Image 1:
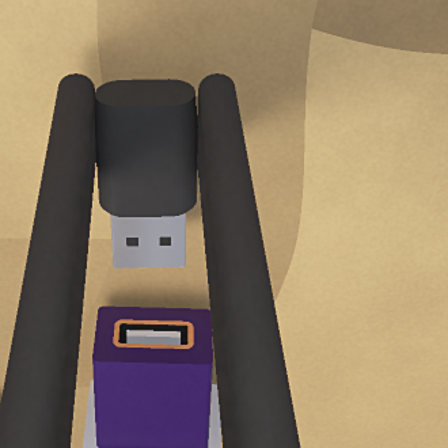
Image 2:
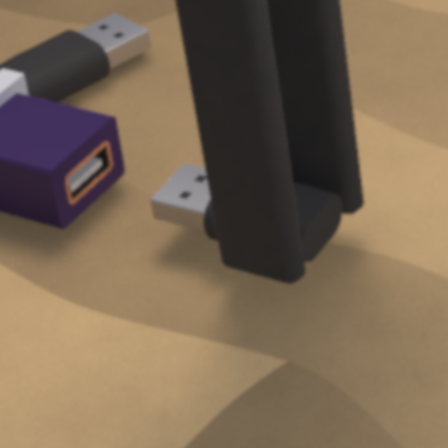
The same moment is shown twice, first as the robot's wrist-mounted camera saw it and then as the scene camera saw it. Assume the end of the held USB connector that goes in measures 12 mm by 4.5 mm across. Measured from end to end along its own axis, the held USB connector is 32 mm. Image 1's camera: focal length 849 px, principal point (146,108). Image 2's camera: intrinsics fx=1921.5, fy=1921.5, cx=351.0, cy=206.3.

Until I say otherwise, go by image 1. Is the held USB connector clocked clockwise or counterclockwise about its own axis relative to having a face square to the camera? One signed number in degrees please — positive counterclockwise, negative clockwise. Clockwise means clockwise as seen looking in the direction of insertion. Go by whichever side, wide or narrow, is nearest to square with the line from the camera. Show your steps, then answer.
Across its tip, its midline runs from (113,260) to (185,259)
Square to the camera, that would run from (113,260) to (185,258)
So it's rolled about 1° clockwise
Answer: -1
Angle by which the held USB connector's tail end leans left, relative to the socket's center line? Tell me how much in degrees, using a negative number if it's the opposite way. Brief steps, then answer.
Tip at (149,259)
30 mm back along its center line: (145,104)
If it were straight, that would be at (149,104)
The difference has a component of 4.3 px left
At about 6.74 px/mm, that's 4.3 / 6.74 = 0.6 mm
Its tail end leans asin(0.6 / 30) = 1° that way, so its tip points right
Answer: 1
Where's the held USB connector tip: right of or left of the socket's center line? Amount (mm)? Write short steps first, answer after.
Tip at (149,259), socket at (153,334)
Gap along the axis ≈ 17.2 mm
Pushed straight in, it lands at (149,333)
Its miss has a component of 4.3 px left
Scale that way ≈ 5.65 px/mm
Offset = 4.3 / 5.65 = 0.8 mm
Answer: left, 0.8 mm
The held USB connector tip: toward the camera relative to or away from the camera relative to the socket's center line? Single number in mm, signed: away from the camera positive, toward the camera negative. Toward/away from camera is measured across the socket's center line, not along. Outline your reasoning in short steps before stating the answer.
Image 1: tip at (149,259), socket at (153,334)
Image 2: tip at (168,190), socket at (89,172)
Let g be the gap along the axis, d the offset away from image 1's camera, and s the offset to the right in image 1
s ≈ -0.8 mm
In image 1 it looks 12.0 mm out along the axis: 0.7 g + 0.72 d = 12.0
In image 2 it looks -0.5 mm across the axis (down is positive): 0.74 d + 0.67 s = -0.5
Solving: g = 17.1 mm, d = 0.0 mm
Answer: 0.0
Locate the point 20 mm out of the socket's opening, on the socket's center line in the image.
(154,246)
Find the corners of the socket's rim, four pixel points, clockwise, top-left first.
(119,323), (188,325), (188,345), (118,343)
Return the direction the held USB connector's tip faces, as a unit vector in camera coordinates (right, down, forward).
[0.02, 0.86, 0.51]
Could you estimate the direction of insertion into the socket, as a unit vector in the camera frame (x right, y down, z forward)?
[0.00, 0.86, 0.51]
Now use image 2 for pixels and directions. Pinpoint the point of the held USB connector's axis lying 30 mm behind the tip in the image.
(312,225)
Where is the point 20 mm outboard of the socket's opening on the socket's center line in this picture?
(178,195)
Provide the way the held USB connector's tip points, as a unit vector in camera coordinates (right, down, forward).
[-0.88, -0.21, 0.42]
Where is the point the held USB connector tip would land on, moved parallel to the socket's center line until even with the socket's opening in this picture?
(91,170)
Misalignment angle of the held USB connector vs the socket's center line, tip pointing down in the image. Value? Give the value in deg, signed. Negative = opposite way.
1
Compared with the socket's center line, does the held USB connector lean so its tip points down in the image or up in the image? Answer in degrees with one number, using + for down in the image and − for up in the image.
1
